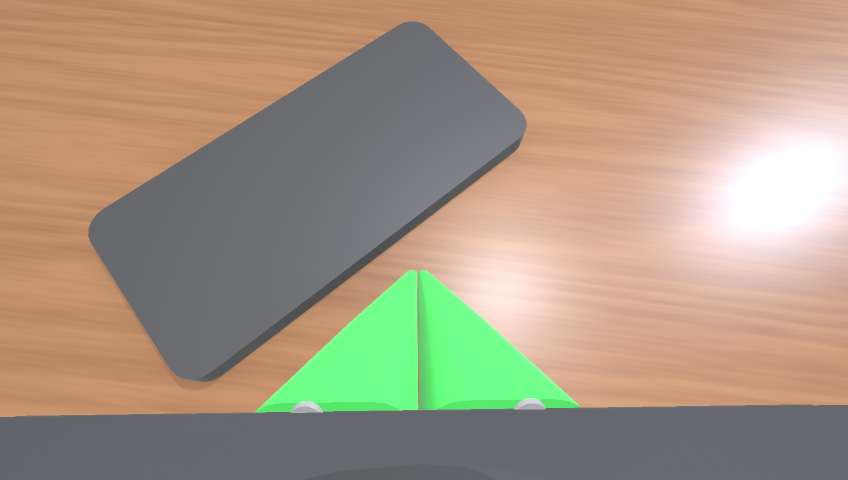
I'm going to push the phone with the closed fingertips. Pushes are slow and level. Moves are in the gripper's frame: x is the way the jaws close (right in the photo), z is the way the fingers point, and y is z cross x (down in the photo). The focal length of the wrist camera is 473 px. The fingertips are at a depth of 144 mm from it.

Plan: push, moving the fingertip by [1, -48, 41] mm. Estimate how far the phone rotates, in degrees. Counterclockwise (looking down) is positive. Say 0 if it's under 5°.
24

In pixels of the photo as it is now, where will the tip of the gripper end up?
[419, 119]

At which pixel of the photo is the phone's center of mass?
[321, 178]

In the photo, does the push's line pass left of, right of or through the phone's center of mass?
Right of it

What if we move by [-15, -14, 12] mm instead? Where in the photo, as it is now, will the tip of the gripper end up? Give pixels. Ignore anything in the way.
[369, 234]

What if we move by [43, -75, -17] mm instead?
[607, 13]

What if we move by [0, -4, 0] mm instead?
[417, 279]
